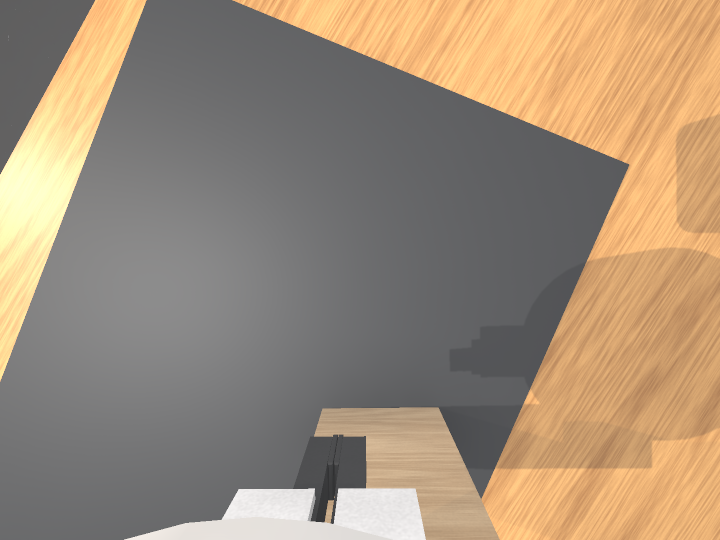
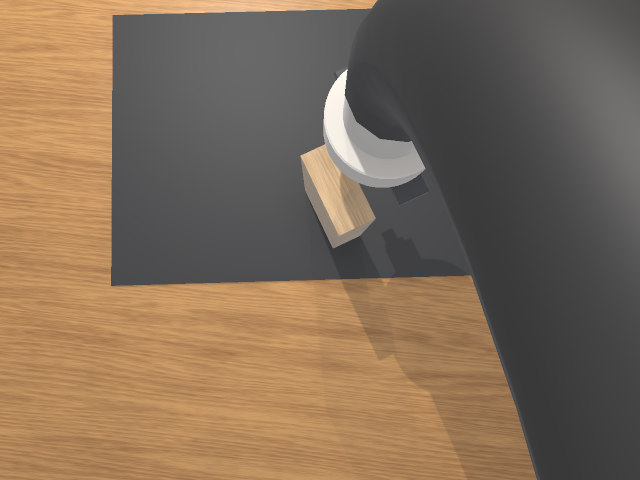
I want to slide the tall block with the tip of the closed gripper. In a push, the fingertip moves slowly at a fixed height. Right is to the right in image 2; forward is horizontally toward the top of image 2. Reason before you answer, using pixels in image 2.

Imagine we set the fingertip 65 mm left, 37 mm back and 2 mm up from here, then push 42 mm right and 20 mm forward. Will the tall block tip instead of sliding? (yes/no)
Center of mass: (334, 202)
Path: (282, 208) to (337, 182)
The push is 86 mm up, and the edge of the base is 15 mm past the center of mass.
Tipping takes table friction over about 0.2, and most tables have more.
Answer: yes
